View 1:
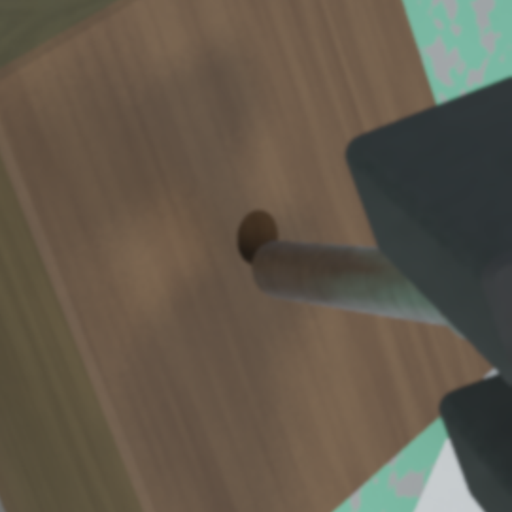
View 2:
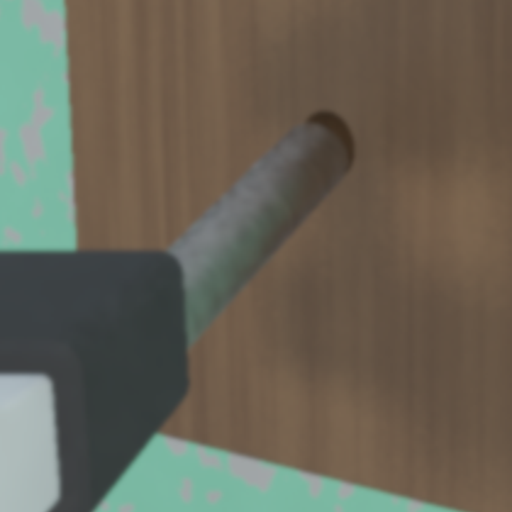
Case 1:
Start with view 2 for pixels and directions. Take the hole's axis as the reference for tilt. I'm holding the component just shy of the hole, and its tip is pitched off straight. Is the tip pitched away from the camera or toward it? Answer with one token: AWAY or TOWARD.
AWAY
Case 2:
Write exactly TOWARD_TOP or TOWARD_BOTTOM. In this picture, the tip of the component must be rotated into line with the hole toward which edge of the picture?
TOWARD_BOTTOM
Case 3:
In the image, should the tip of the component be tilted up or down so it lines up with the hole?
down
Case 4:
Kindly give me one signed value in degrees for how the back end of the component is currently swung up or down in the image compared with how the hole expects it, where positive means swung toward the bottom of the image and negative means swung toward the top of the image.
+19°
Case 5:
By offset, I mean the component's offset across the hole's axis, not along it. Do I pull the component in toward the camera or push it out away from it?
Push it out away from the camera, 4.3 mm.
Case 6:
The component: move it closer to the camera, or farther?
Farther
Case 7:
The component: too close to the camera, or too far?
Too close
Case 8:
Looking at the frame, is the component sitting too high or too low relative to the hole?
Too low
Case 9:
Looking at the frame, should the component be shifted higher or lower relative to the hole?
Higher
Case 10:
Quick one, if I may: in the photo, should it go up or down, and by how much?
Up, 0.7 mm
